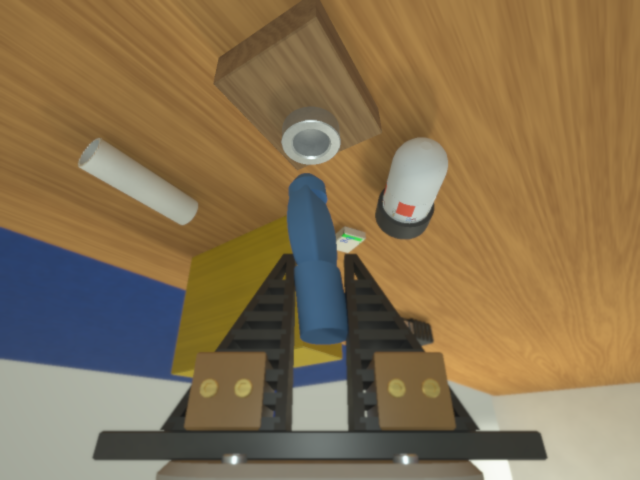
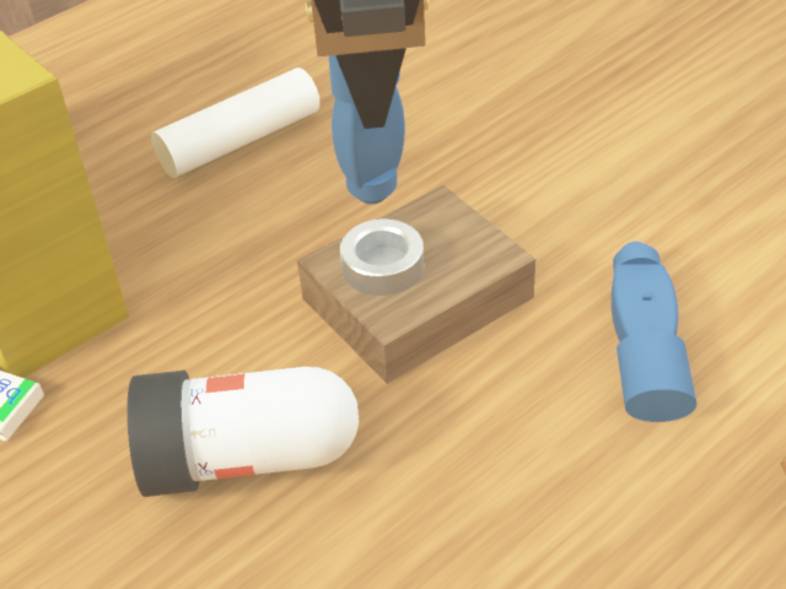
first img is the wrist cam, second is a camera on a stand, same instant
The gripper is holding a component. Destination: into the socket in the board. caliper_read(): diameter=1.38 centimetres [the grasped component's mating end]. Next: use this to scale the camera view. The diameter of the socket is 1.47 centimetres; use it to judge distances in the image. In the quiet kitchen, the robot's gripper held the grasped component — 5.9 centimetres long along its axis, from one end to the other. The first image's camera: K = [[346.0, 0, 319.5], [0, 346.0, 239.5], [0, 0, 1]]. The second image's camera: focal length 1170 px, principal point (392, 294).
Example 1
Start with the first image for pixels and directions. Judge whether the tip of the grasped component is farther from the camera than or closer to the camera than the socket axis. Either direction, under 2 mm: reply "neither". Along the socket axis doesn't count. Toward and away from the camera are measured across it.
neither

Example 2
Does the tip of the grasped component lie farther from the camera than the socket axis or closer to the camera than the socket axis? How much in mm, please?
Farther, 1.4 mm

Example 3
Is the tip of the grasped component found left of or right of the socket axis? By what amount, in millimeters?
Left, 2.3 mm

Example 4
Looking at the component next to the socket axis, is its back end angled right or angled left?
Right
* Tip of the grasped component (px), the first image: (305, 180)
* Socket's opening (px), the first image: (311, 144)
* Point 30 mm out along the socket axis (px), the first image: (312, 205)
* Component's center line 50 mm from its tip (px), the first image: (322, 305)
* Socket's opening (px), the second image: (381, 245)
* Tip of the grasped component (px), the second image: (372, 193)
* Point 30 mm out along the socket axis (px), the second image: (375, 161)
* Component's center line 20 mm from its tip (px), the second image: (369, 139)
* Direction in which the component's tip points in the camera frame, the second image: [0.03, 0.64, 0.77]
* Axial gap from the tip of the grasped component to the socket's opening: 17.2 mm
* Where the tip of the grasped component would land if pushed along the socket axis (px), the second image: (376, 240)
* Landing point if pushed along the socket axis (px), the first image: (305, 147)
